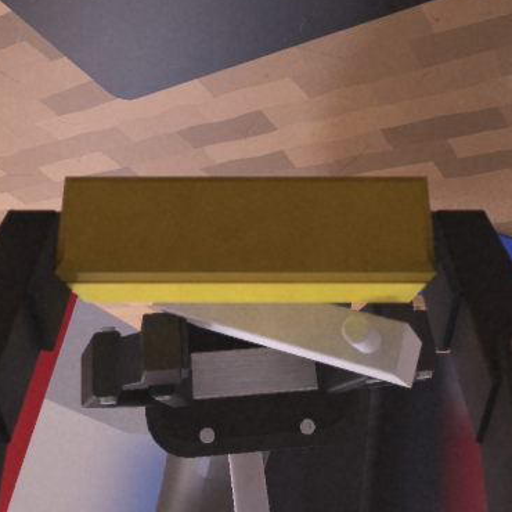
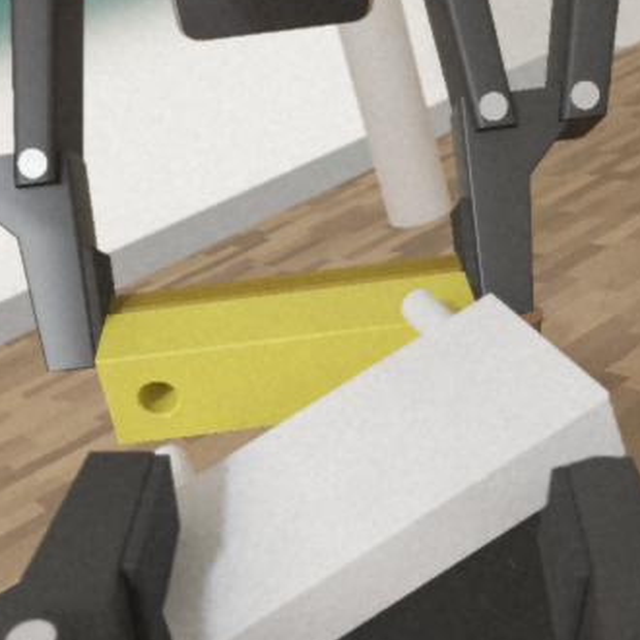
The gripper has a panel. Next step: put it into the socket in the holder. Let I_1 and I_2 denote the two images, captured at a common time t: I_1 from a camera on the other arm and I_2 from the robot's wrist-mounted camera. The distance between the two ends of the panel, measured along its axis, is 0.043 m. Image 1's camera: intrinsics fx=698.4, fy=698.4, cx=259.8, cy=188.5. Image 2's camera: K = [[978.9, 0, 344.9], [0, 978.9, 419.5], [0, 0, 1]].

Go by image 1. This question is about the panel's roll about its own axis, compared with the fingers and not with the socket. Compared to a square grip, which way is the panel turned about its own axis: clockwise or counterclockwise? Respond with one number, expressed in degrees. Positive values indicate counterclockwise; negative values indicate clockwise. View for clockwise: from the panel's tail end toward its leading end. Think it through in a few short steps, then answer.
Across its leading end, its midline runs from [246, 313] to [254, 288]
Square in the fingers, that would run from [251, 313] to [249, 288]
So it's rolled about 23° counterclockwise
Answer: +23
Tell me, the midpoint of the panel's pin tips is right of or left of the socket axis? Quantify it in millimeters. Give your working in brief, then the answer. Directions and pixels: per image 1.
Leading end at [250, 301], socket at [248, 259]
Gap along the axis ≈ 8.9 mm
Pushed straight in, it lands at [249, 290]
Its miss has a component of 1.8 px right
Scale that way ≈ 5.17 px/mm
Offset = 1.8 / 5.17 = 0.3 mm
Answer: 0.3 mm right
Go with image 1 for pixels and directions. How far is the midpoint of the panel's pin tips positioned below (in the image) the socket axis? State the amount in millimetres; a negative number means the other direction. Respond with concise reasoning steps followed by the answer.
Leading end at [250, 301], socket at [248, 259]
Gap along the axis ≈ 8.9 mm
Pushed straight in, it lands at [249, 290]
Its miss has a component of 31.0 px down in the image
Scale that way ≈ 5.04 px/mm
Offset = 31.0 / 5.04 = 6.2 mm
Answer: +6.2
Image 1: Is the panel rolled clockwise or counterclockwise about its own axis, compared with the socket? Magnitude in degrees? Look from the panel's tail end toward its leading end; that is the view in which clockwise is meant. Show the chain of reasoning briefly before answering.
Across its leading end, its midline runs from [246, 313] to [254, 288]
Matched to the socket, that would run from [250, 314] to [250, 288]
So it's rolled about 18° counterclockwise
Answer: 18° counterclockwise
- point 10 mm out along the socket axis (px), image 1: [248, 273]
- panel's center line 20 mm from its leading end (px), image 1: [278, 318]
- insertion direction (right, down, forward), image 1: [0.00, -0.37, -0.93]
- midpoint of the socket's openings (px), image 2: [294, 382]
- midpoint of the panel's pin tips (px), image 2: [293, 380]
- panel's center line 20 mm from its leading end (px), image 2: [342, 451]
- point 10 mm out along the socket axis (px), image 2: [296, 417]
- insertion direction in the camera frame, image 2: [-0.07, -0.58, 0.81]
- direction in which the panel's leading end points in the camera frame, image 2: [-0.38, -0.52, 0.77]
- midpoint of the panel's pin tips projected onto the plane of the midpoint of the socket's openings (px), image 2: [291, 350]
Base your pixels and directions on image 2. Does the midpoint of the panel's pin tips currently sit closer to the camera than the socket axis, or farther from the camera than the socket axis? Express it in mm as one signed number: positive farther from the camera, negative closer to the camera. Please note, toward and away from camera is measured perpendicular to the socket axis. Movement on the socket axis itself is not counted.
-6.2
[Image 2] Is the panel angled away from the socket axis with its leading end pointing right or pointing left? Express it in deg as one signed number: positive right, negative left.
-18
